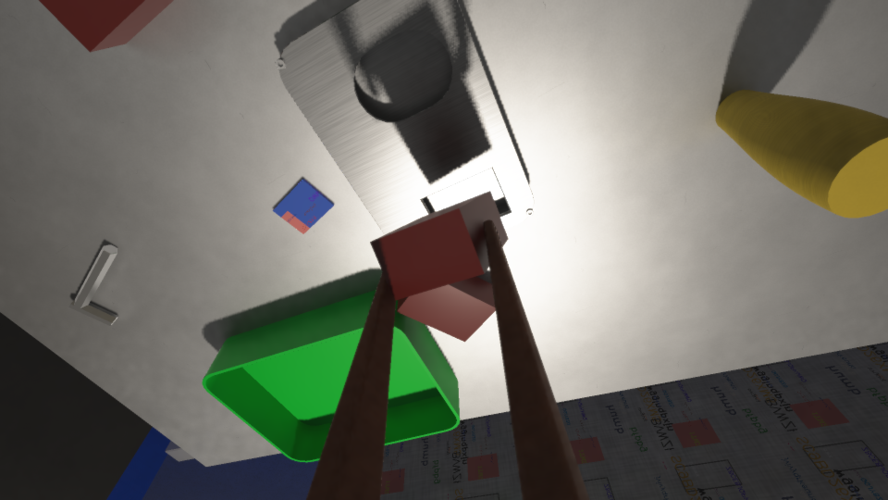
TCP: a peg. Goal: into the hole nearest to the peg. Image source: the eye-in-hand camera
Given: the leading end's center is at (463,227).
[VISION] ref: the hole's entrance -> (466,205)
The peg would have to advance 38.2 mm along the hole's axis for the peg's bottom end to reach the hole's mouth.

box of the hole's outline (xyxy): [421, 168, 510, 239]
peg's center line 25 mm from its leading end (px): (449,238)
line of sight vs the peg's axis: 19 degrees
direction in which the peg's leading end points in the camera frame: [0.31, -0.26, 0.91]
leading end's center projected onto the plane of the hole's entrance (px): (460,193)
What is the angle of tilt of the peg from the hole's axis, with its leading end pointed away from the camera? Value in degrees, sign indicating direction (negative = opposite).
22
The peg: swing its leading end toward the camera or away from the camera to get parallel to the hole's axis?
toward
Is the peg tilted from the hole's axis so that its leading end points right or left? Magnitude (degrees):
16 degrees right
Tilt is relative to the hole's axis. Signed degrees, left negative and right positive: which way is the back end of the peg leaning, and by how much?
-16°
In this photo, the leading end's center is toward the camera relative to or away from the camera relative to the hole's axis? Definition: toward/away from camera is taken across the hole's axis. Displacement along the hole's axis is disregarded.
toward
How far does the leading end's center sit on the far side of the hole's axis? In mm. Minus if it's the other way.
-8.8
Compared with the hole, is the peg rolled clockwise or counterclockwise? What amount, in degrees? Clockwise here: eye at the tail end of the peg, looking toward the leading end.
0 degrees
